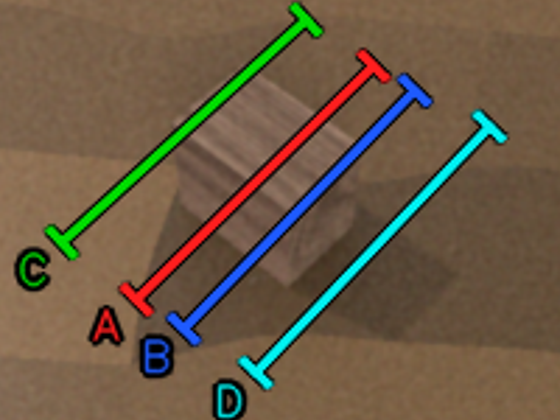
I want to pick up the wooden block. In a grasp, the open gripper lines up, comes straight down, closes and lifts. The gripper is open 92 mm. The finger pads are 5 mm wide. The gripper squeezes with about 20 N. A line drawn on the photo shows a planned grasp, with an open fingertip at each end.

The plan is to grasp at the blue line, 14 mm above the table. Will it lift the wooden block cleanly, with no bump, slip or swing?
Yes
